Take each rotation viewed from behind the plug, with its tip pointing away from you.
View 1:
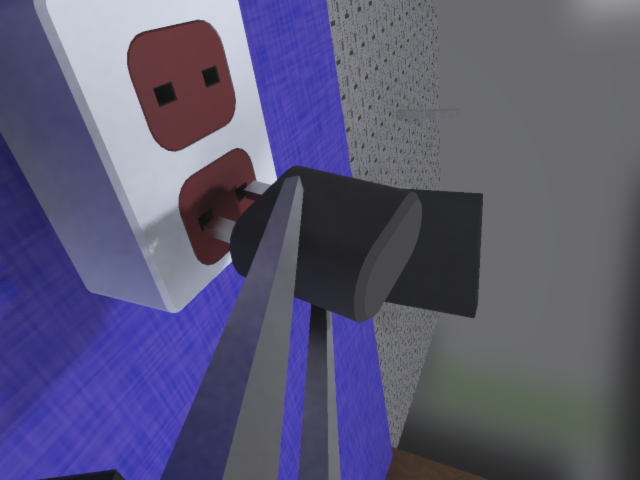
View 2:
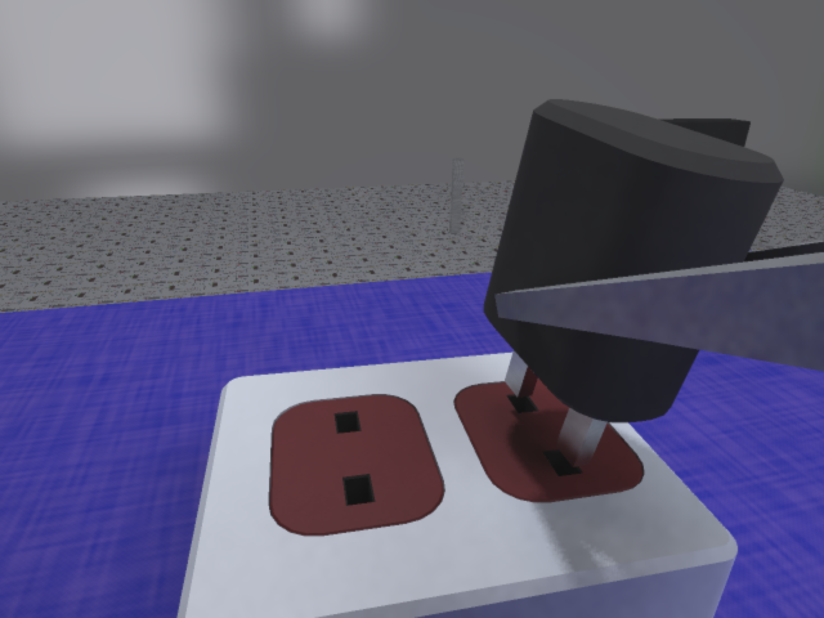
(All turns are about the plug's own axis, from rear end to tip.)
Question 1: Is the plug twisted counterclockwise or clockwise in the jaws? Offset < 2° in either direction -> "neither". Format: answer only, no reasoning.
counterclockwise
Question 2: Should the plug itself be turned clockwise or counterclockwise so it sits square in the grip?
clockwise
